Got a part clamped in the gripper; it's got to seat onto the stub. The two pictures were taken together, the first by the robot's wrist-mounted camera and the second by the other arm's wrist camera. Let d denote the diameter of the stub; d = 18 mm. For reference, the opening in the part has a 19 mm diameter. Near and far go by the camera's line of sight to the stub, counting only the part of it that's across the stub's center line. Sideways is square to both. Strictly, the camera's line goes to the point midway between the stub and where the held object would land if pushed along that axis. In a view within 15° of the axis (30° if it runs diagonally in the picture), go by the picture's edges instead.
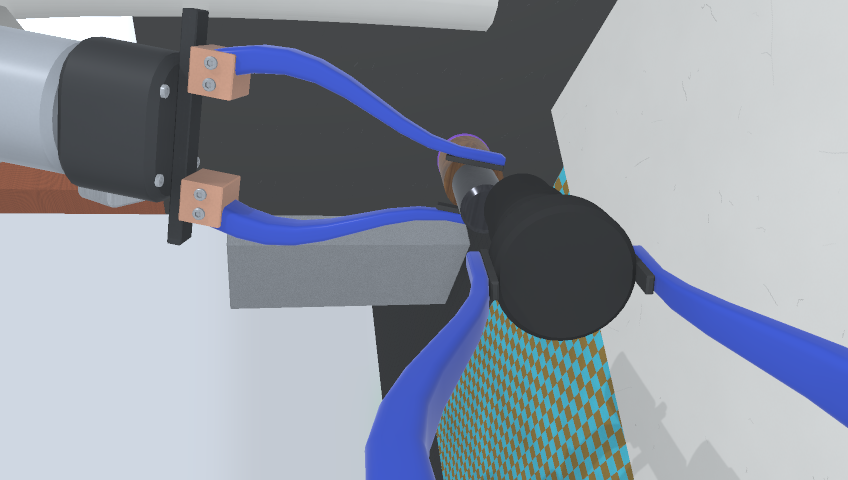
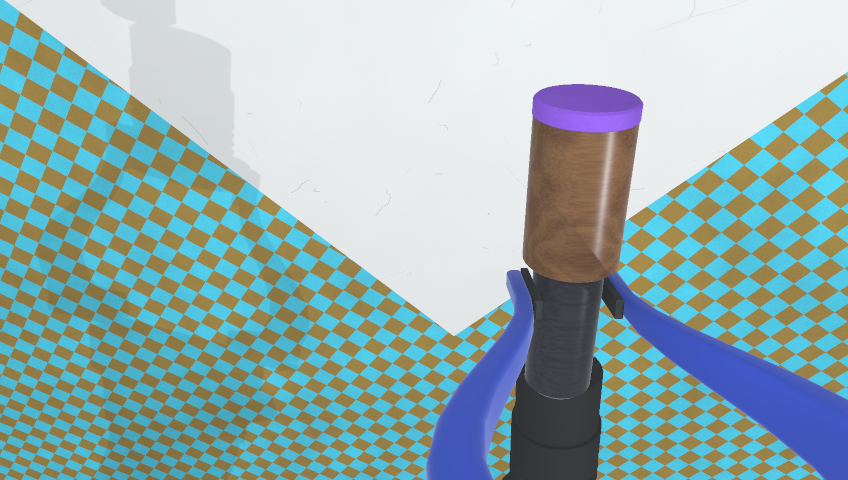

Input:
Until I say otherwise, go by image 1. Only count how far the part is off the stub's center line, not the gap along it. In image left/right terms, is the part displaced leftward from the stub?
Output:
No
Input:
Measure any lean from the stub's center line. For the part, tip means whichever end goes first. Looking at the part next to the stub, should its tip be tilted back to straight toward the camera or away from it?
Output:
Its tip should be tilted back toward the camera.
